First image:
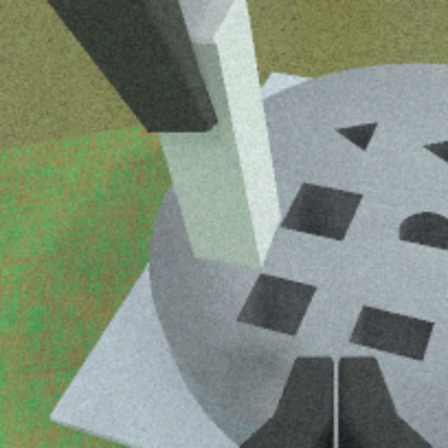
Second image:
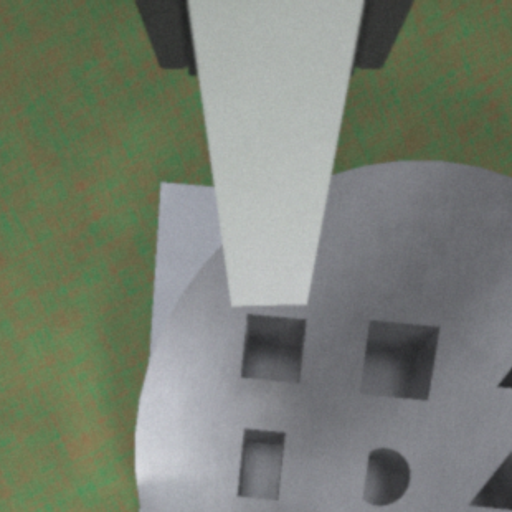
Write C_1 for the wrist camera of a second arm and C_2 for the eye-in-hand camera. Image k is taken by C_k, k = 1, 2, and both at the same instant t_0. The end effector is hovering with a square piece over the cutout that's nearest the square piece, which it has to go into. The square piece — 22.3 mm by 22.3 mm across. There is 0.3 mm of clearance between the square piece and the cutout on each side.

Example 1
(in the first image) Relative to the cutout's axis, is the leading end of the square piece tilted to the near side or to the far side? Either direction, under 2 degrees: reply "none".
none

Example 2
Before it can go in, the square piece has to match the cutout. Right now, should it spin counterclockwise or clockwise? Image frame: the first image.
clockwise

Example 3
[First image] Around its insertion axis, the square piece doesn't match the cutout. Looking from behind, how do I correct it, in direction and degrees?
Clockwise by 6°
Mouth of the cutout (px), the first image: [277, 303]
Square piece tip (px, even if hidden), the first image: [239, 239]
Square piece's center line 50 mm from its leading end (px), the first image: [212, 119]
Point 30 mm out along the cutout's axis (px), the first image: [266, 248]
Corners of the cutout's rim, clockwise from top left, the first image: [260, 272], [317, 286], [295, 336], [235, 320]
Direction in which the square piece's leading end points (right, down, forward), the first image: [0.06, 0.67, 0.74]
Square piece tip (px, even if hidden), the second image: [269, 266]
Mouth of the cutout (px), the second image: [273, 348]
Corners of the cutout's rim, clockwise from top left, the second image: [246, 313], [306, 319], [299, 383], [240, 377]
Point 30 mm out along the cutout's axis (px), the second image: [275, 306]
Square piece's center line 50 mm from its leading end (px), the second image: [272, 85]
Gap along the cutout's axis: 35.6 mm
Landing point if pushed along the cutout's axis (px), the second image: [267, 325]
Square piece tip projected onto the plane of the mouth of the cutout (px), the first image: [253, 304]

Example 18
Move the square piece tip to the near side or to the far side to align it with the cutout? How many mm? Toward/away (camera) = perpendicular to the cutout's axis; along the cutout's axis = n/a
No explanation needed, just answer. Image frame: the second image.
Near side, 8.1 mm

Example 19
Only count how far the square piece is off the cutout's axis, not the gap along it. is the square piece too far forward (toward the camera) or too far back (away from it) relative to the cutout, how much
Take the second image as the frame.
too far back, 8.1 mm
